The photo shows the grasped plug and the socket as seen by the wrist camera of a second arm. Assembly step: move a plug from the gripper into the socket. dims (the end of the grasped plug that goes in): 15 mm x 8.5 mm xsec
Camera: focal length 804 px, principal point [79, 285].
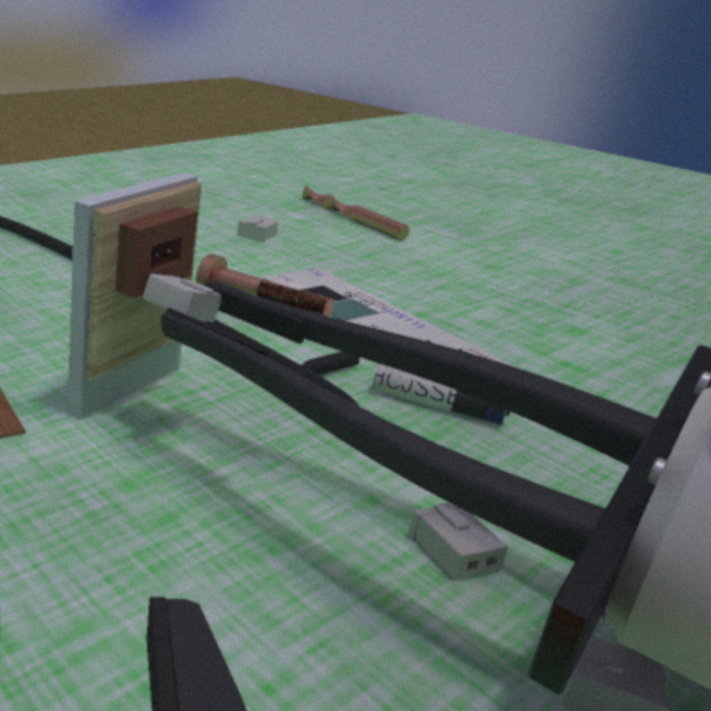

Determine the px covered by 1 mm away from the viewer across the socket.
1.8
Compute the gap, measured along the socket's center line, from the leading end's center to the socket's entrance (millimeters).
2.6
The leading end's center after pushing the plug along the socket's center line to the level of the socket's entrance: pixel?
[153, 285]
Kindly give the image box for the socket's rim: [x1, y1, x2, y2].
[149, 235, 182, 273]
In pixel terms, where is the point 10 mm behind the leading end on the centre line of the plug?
[183, 298]
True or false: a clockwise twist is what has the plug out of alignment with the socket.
True
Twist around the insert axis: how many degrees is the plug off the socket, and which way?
19°, clockwise
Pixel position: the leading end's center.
[159, 287]
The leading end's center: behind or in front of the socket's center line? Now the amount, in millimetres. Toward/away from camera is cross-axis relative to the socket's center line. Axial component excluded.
0.6 mm in front
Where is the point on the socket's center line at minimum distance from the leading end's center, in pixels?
[172, 256]
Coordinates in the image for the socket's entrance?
[166, 254]
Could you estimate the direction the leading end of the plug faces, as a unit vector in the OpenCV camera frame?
[-0.69, -0.33, 0.65]
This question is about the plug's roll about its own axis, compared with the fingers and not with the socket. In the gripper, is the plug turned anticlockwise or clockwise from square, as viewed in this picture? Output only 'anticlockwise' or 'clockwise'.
clockwise
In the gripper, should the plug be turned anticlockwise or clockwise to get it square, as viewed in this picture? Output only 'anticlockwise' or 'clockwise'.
anticlockwise
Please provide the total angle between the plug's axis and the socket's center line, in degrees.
2
